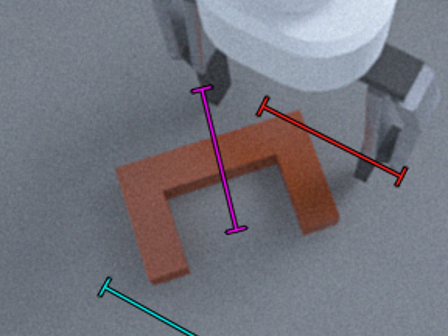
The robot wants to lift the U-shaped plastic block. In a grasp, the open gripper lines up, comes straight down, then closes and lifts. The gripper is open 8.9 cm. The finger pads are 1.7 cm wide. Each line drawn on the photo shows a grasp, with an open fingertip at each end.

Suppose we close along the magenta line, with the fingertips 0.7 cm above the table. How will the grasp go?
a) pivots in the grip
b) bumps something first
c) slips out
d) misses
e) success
e
